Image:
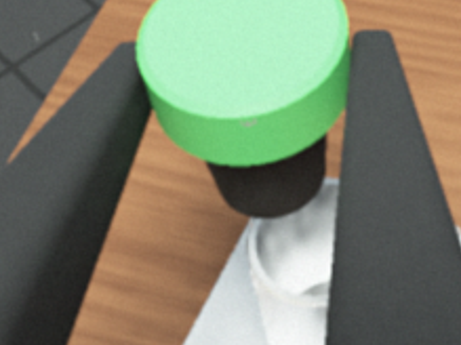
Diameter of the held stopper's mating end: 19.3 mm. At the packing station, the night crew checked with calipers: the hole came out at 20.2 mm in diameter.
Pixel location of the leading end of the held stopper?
(271, 171)
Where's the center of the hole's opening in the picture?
(318, 237)
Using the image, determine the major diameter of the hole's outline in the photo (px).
128
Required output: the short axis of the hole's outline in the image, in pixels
111
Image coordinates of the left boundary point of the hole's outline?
(256, 251)
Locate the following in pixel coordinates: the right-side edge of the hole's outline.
(380, 223)
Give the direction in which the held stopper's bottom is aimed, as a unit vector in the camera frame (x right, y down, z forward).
[0.05, 0.72, 0.69]
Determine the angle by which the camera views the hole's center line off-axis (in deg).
32
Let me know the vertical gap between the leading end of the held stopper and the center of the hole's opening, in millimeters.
20
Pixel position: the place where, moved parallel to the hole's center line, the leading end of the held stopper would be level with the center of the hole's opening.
(286, 243)
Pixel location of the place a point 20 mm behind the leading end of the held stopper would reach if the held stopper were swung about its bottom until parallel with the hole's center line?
(253, 85)
